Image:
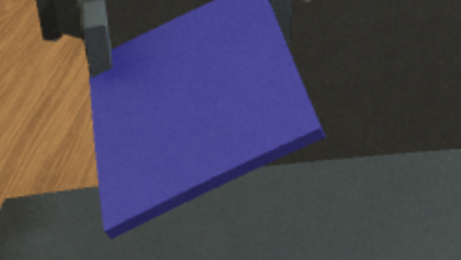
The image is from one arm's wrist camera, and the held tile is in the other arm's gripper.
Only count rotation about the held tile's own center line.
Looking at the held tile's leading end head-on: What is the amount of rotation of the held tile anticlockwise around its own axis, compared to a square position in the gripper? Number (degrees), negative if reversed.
19
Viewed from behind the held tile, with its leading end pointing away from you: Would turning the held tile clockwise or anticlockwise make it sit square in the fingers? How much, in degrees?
19° anticlockwise
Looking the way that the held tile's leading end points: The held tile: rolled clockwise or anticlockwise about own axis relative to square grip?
Clockwise
